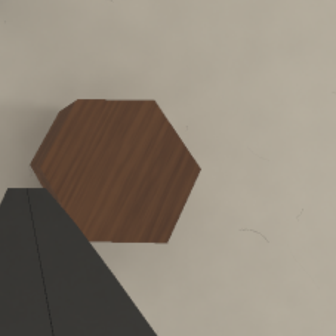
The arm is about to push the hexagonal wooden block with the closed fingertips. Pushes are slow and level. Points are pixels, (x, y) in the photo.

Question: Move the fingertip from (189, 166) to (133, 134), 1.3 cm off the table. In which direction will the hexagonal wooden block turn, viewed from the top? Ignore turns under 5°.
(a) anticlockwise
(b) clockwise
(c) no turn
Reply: a
